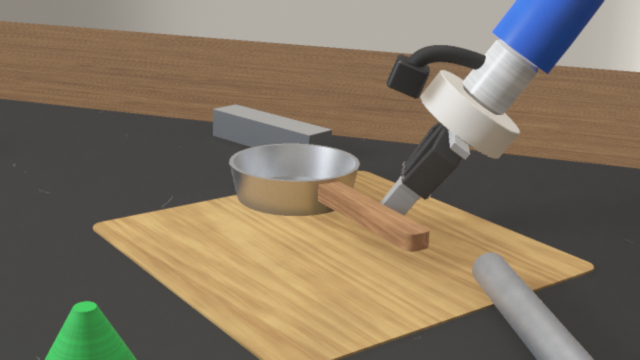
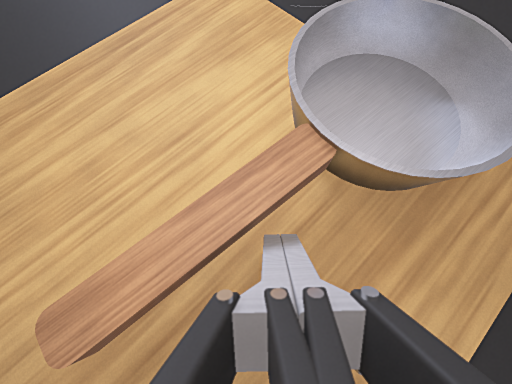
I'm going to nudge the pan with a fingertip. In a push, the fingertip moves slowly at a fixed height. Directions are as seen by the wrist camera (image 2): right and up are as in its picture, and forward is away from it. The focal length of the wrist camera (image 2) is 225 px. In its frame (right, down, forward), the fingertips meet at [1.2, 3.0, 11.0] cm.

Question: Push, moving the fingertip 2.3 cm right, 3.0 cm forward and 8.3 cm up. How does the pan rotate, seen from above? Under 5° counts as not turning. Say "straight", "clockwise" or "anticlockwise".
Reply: clockwise
